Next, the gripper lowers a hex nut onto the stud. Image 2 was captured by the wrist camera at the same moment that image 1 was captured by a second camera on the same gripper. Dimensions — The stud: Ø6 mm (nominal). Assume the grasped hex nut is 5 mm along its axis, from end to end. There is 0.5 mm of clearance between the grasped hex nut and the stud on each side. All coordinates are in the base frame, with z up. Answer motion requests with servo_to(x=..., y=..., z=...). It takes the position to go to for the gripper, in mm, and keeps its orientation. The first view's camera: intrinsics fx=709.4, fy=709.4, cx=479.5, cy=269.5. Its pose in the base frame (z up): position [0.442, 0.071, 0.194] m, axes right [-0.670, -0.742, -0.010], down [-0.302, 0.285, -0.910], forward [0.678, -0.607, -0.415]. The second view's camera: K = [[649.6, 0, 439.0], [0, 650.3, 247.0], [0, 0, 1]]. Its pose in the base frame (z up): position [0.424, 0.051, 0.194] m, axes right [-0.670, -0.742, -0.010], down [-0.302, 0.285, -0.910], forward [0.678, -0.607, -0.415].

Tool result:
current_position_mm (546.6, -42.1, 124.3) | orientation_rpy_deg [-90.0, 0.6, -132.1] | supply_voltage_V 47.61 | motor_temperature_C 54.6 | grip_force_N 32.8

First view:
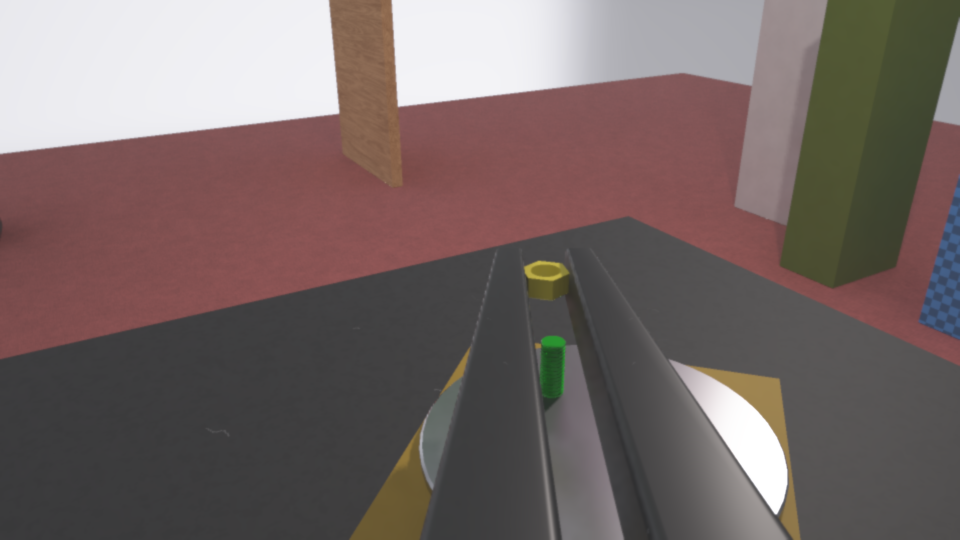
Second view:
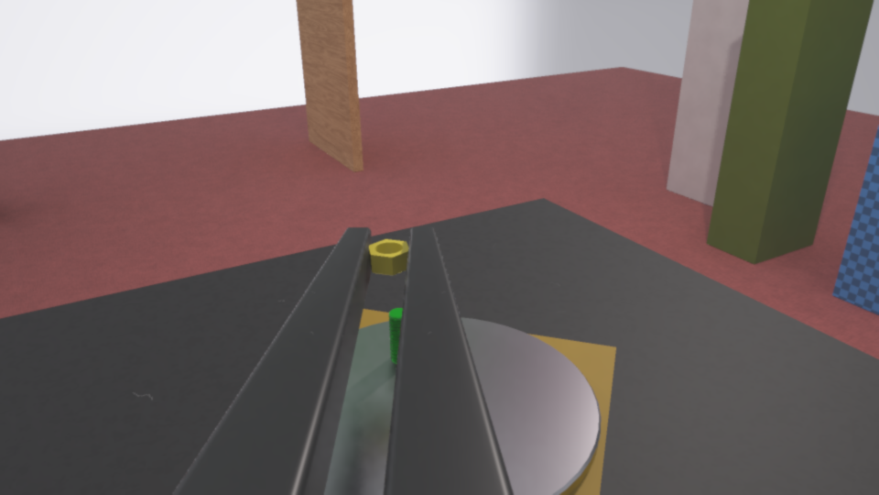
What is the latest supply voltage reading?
47.61 V

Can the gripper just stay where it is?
servo_to(x=546.6, y=-42.1, z=124.3)

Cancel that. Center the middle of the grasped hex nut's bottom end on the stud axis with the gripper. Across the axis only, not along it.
servo_to(x=544.0, y=-42.6, z=124.3)
